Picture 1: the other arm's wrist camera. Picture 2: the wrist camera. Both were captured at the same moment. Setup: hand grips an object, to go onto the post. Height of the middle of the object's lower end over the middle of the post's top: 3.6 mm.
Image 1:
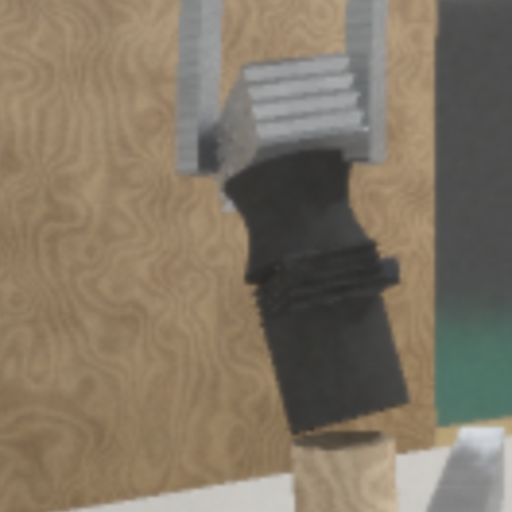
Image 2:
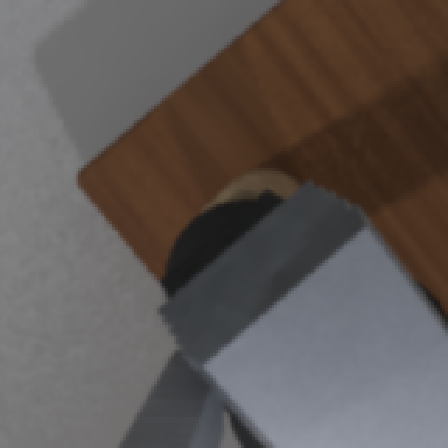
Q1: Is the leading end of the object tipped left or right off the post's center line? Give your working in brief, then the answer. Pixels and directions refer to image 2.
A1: Leading end at (243, 278)
50 mm back along its center line: (338, 374)
If it were straight, that would be at (217, 344)
The difference has a component of 119.5 px right
At about 8.65 px/mm, that's 119.5 / 8.65 = 13.8 mm
Its back end leans asin(13.8 / 50) = 16° that way, so its leading end points left
=> left
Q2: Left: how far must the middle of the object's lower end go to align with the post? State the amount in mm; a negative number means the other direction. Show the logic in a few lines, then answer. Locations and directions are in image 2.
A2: Leading end at (243, 278), post at (249, 256)
Gap along the axis ≈ 3.6 mm
Pushed straight on, it lands at (244, 274)
Its miss has a component of 5.1 px left
Scale that way ≈ 6.19 px/mm
Offset = 5.1 / 6.19 = 0.8 mm
=> -0.8
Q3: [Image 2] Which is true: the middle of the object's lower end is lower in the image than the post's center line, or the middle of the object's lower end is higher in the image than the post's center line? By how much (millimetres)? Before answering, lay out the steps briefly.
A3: Leading end at (243, 278), post at (249, 256)
Gap along the axis ≈ 3.6 mm
Pushed straight on, it lands at (244, 274)
Its miss has a component of 18.7 px down in the image
Scale that way ≈ 6.17 px/mm
Offset = 18.7 / 6.17 = 3.0 mm
=> lower, 3.0 mm
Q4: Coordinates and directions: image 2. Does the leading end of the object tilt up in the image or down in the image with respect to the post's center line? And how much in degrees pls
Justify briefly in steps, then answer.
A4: Leading end at (243, 278)
50 mm back along its center line: (338, 374)
If it were straight, that would be at (217, 344)
The difference has a component of 33.5 px down in the image
At about 8.44 px/mm, that's 33.5 / 8.44 = 4.0 mm
Its back end leans asin(4.0 / 50) = 5° that way, so its leading end points up in the image
=> up, 5 degrees
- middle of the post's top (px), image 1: (343, 439)
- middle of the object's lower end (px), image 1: (351, 419)
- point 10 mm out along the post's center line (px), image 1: (341, 390)
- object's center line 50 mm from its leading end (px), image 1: (291, 186)
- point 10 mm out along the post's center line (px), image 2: (246, 264)
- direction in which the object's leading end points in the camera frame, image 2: [-0.27, -0.32, 0.91]
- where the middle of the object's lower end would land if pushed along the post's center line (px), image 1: (351, 437)
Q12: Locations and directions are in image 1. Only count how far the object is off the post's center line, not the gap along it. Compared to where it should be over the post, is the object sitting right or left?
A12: right
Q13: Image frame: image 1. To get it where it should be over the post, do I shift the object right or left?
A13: left
